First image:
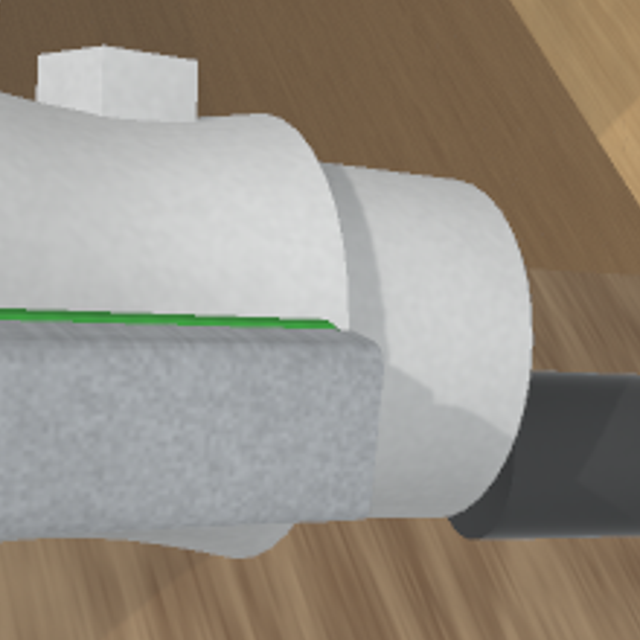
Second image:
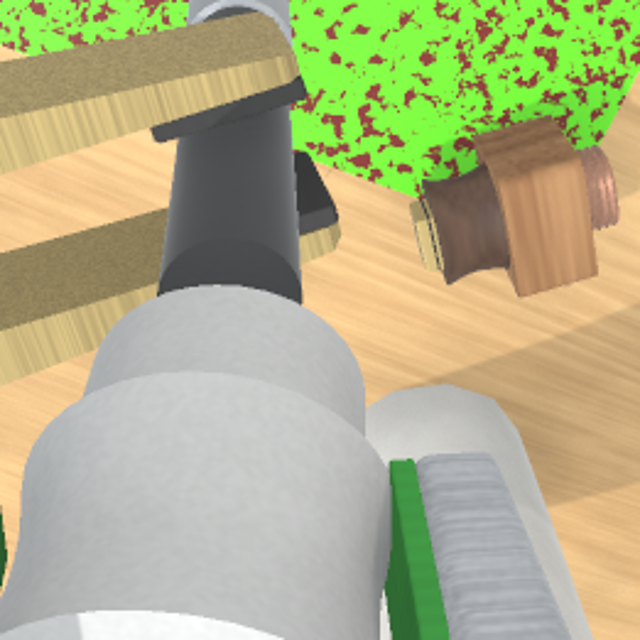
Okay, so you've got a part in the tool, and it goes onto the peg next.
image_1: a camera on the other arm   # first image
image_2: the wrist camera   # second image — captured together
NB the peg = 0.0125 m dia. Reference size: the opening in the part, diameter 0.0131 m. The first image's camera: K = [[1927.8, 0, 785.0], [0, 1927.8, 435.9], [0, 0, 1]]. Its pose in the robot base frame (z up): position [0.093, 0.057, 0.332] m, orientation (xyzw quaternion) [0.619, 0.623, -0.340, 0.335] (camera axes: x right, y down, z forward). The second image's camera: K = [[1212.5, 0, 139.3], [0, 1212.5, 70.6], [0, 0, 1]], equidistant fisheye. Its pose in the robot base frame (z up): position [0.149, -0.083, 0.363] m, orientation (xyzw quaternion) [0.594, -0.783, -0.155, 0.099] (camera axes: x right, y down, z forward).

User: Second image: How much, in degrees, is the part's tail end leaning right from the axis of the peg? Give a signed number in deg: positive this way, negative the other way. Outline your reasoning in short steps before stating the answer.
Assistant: Leading end at [227, 396]
20 mm back along its center line: [200, 564]
If it were straight, that would be at [219, 559]
The difference has a component of 19.0 px left
At about 13.65 px/mm, that's 19.0 / 13.65 = 1.4 mm
Its tail end leans asin(1.4 / 20) = 4° that way, so its leading end points right
Answer: -4
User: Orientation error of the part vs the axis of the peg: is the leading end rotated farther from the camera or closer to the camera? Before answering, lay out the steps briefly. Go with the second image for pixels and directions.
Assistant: If it were straight, the part would be seen about 38° from end-on
It's seen about 40° from end-on
Its tail end leans 40 - 38 = 2° farther from the camera, so its leading end points closer to the camera
Answer: closer
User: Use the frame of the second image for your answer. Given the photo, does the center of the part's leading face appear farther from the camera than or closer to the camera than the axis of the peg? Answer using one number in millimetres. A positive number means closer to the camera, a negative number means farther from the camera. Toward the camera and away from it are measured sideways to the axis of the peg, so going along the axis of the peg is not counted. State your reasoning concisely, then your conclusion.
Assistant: The second image: leading end at [227, 396], peg at [229, 300]
The first image: leading end at [442, 349], peg at [473, 454]
Let g be the gap along the axis, d the offset away from the second image's camera, and s the offset to the right in the second image
s ≈ 0.1 mm
In the second image it looks 8.4 mm out along the axis: 0.54 g + 0.84 d = 8.4
In the first image it looks 2.2 mm out along the axis: 0.89 g - 0.13 d + 0.44 s = 2.2
Solving: g = 3.5 mm, d = 7.7 mm
Answer: -7.7
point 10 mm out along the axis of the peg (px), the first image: [343, 453]
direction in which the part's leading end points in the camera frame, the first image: [0.76, 0.03, 0.65]
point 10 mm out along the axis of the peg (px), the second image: [227, 369]
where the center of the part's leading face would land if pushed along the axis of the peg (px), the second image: [228, 372]
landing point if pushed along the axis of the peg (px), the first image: [486, 351]
